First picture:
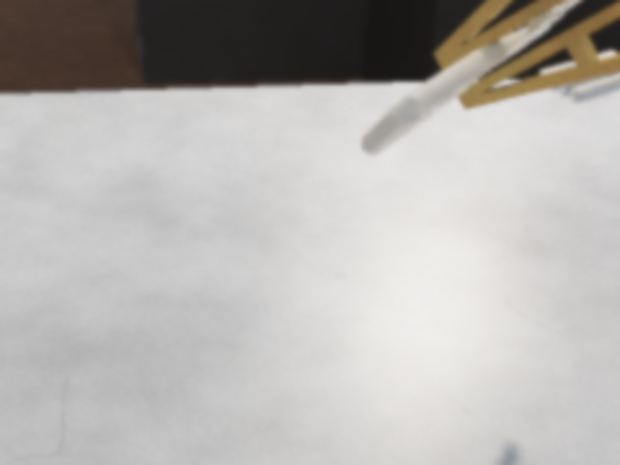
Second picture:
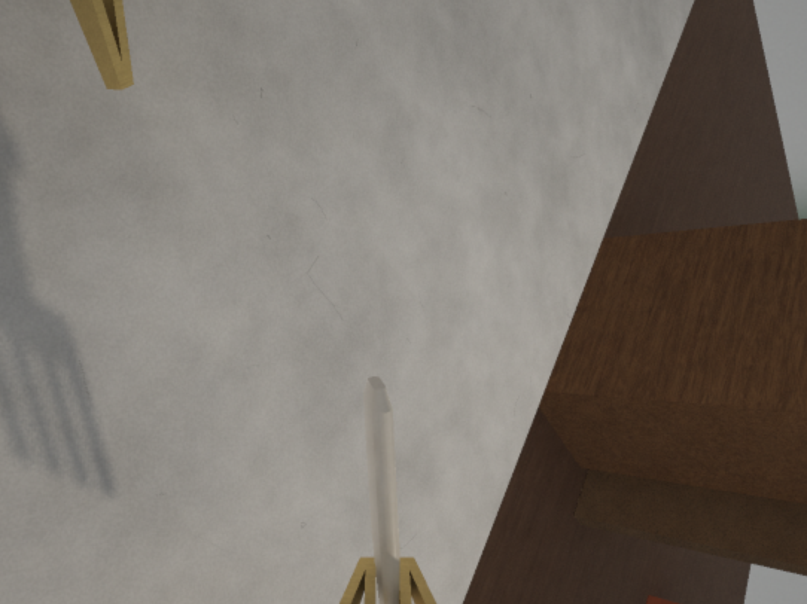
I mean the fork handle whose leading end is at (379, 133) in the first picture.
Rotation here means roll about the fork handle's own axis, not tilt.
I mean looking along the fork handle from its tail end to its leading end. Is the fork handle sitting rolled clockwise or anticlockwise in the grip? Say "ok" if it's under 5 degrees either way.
Clockwise

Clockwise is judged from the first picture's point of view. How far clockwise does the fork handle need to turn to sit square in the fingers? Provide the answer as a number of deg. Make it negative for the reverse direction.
11.4

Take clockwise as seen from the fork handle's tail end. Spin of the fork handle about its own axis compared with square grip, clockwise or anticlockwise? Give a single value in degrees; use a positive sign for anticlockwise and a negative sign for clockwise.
-11.4
